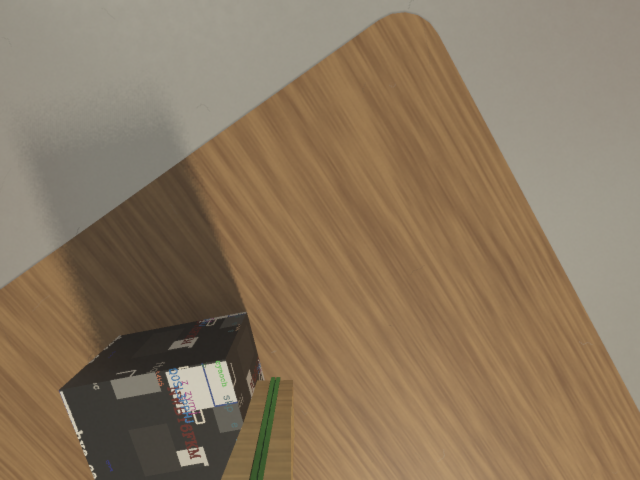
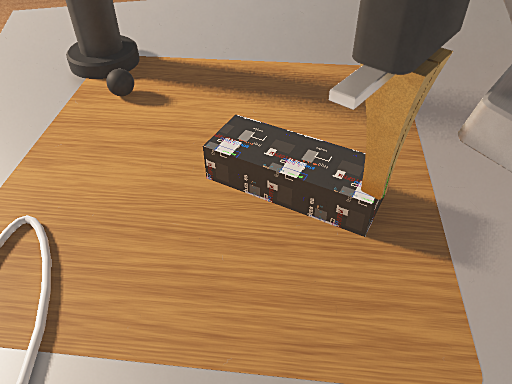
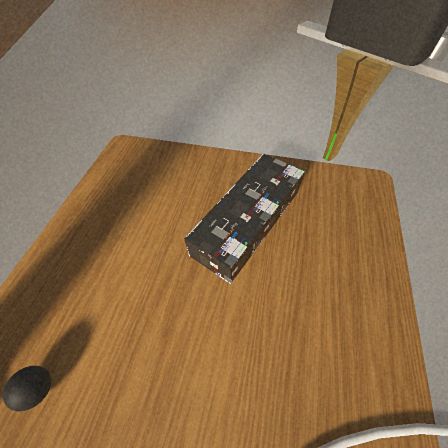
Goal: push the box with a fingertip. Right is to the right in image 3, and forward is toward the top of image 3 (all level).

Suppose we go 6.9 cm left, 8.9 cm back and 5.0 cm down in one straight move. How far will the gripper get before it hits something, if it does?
All the way
